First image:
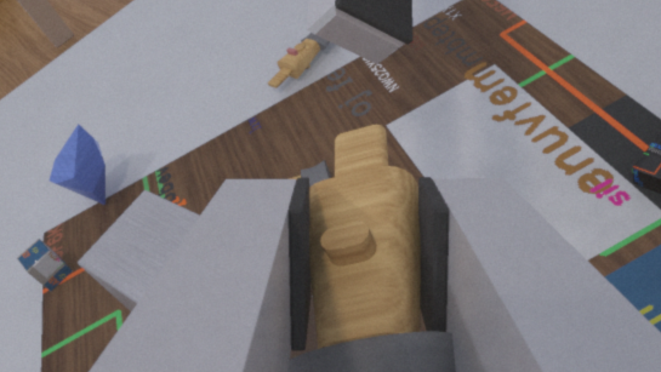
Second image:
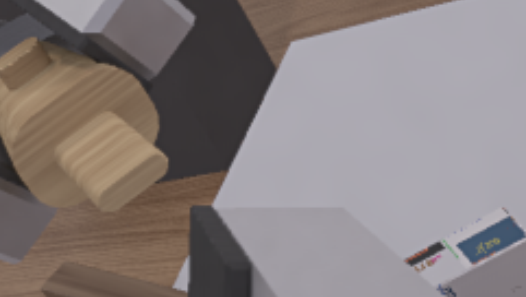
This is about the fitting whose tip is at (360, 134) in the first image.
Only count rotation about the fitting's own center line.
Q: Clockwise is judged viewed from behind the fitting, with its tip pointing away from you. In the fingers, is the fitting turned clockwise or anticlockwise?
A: anticlockwise
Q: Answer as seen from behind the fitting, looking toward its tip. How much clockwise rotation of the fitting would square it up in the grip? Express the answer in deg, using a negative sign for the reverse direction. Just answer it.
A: 20
